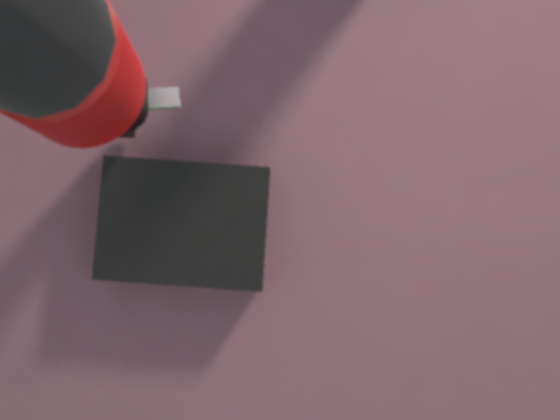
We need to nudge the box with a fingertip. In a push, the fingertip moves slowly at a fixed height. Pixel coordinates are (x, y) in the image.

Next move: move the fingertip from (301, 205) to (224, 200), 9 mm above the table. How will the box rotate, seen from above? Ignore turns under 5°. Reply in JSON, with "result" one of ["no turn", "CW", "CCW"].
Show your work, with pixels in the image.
In the image, it goes mostly left.
The center of mass is at (183, 223).
The push's line passes above the center of mass.
Pushing left, above the center of mass, turns it counterclockwise.
Answer: {"result": "CCW"}
